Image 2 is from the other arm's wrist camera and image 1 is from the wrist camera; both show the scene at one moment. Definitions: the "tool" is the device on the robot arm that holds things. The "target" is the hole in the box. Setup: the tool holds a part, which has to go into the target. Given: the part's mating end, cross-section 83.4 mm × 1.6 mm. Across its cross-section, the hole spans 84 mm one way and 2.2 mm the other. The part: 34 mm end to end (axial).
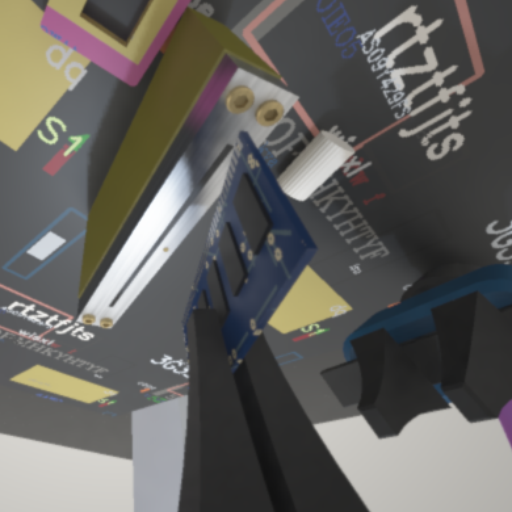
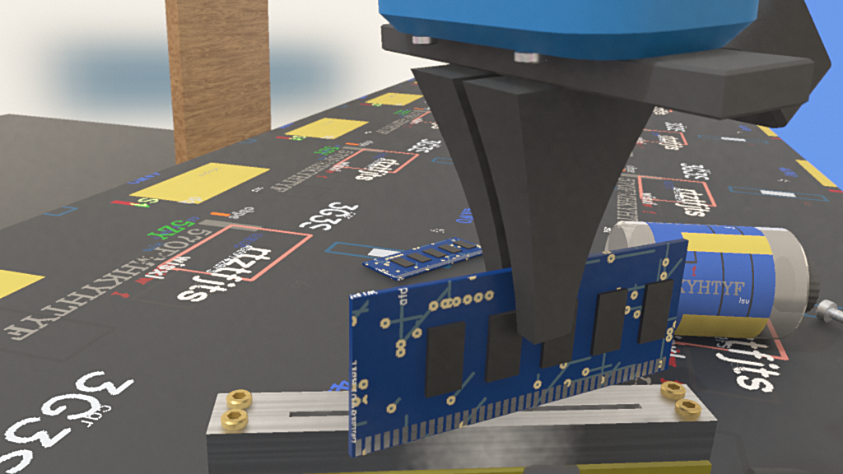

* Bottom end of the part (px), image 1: (204, 253)
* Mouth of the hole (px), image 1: (155, 246)
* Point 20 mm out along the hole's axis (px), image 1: (161, 298)
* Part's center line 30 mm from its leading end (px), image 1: (229, 352)
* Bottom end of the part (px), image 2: (526, 407)
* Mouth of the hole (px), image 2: (470, 410)
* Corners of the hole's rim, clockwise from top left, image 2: (295, 411), (633, 403), (637, 408), (295, 416)
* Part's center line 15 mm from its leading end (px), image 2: (532, 345)
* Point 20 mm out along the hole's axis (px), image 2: (475, 333)
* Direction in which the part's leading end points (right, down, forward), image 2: [-0.03, 0.95, 0.32]
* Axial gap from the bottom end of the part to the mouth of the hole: 7 mm
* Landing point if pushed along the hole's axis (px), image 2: (523, 436)
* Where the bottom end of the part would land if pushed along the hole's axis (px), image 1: (200, 236)
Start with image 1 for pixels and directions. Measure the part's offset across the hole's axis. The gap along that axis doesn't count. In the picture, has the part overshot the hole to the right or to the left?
It has overshot to the right.
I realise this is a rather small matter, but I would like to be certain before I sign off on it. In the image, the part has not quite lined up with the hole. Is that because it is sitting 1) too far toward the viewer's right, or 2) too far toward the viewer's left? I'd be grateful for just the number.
1
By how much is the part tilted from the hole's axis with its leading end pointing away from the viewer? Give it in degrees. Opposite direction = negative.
0
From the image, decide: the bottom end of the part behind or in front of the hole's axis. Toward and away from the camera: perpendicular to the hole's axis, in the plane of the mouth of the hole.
In front
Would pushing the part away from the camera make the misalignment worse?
No
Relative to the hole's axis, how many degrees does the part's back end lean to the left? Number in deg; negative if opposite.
0
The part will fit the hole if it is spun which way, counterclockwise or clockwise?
clockwise
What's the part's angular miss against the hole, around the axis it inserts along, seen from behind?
22 degrees counterclockwise
